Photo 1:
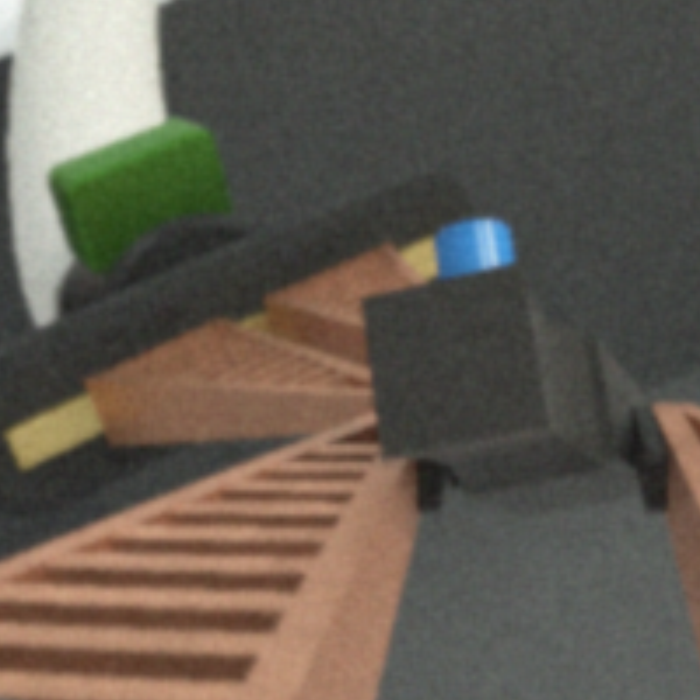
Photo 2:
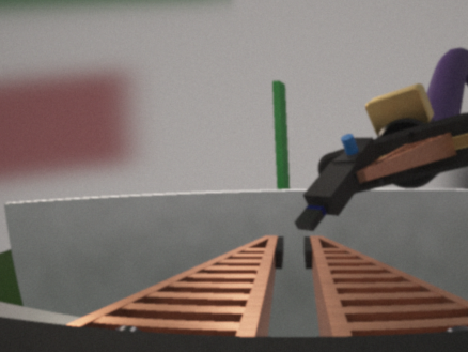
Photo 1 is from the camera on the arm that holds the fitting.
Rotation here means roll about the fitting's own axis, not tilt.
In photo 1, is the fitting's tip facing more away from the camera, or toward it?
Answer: Away

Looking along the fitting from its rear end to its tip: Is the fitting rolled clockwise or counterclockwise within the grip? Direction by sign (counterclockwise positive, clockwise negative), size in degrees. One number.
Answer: 9.3
